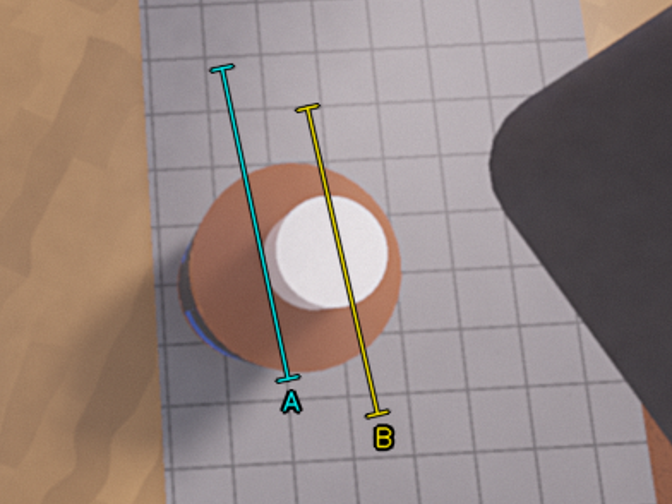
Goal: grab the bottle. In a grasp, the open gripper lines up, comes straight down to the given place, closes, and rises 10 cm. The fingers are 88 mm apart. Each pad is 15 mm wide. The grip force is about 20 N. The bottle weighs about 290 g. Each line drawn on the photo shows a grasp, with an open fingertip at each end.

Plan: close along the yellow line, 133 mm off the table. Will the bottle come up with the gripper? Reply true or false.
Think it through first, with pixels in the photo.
Open fingertips: (307, 108) and (377, 414)
Way in: clear.
The fingers overlap it by 25 mm from their tips.
Width at the pads: 27 mm
Once gripped, the pads press on it about 5° from head-on.
Weight: about 290 g
Center of mass: (273, 275), 8 mm horizontally from the middle of where it's gripped
The pads can hold that.
Answer: true
